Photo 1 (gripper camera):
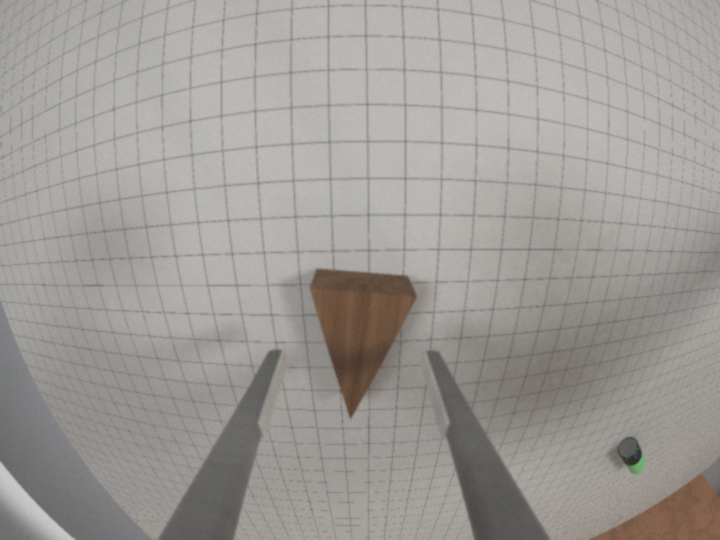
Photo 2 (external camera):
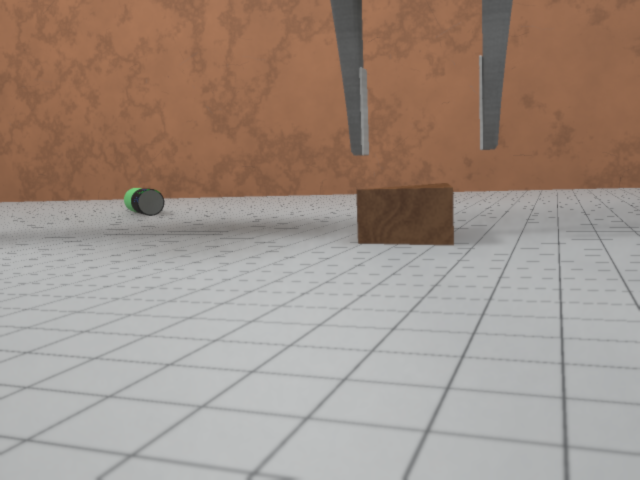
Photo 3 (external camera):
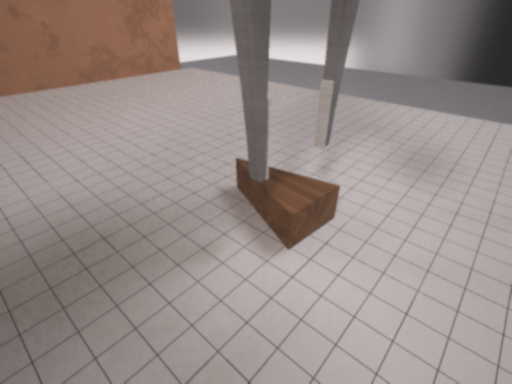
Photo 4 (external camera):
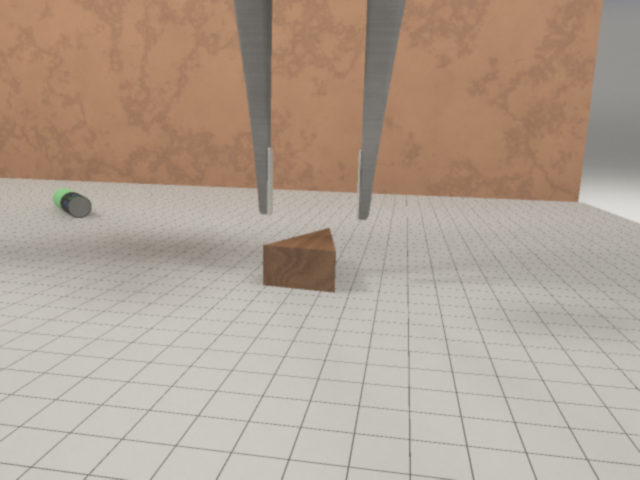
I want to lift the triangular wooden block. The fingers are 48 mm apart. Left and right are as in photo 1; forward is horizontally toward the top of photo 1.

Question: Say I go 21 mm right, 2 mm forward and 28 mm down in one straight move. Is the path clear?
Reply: No
